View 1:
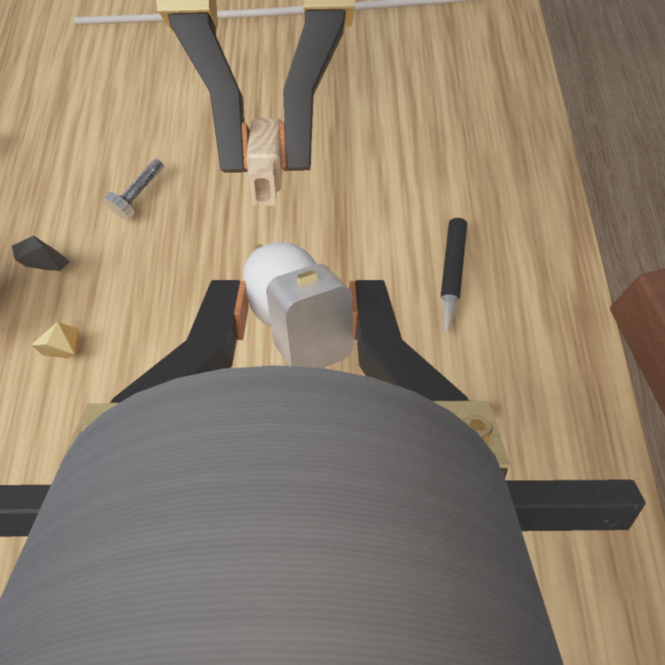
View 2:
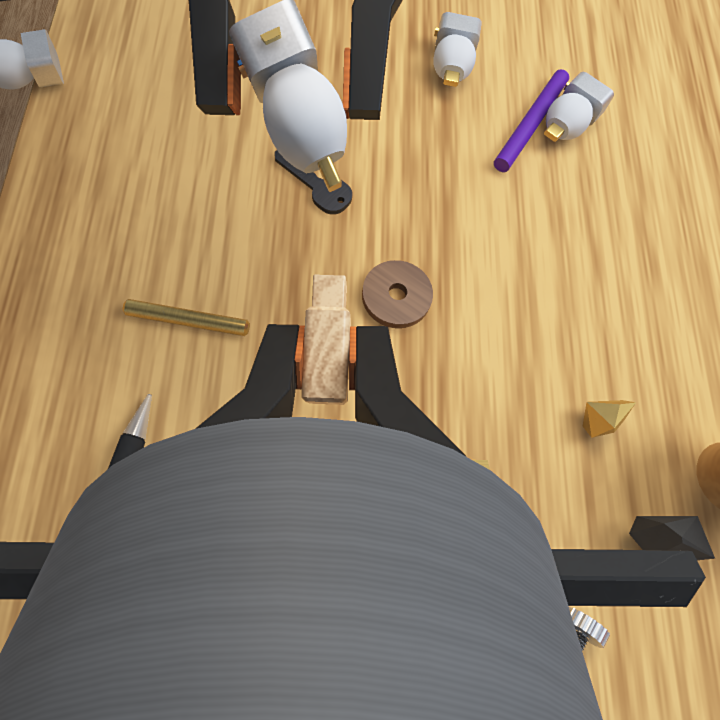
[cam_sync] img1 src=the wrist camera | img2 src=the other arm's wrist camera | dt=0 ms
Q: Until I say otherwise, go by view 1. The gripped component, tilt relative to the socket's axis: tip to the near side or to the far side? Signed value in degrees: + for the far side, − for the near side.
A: +19

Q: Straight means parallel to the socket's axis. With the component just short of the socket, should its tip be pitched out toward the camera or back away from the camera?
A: Out toward the camera

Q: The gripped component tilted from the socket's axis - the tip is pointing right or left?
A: left

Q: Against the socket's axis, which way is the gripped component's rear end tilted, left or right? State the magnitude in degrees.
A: 24° right

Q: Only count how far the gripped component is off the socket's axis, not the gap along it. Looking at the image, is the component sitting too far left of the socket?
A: No

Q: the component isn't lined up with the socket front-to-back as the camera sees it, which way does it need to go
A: forward, toward the camera

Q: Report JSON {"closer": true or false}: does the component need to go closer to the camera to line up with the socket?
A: {"closer": true}
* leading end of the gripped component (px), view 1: (258, 256)
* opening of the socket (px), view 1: (262, 190)
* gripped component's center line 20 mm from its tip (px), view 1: (284, 287)
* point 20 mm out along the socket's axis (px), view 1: (258, 230)
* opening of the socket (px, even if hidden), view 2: (330, 281)
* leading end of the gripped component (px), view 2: (335, 187)
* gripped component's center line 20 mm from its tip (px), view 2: (304, 118)
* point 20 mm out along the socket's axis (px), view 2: (334, 208)
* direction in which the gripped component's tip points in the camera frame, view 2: [0.41, 0.90, 0.13]
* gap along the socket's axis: 27.6 mm
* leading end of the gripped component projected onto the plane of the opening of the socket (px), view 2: (331, 284)
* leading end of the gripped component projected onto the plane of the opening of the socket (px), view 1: (263, 199)

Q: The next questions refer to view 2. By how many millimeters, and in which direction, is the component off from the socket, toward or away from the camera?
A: 3.9 mm away from the camera

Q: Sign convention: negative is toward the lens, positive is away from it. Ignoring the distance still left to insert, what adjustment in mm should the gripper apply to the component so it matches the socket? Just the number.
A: -3.9
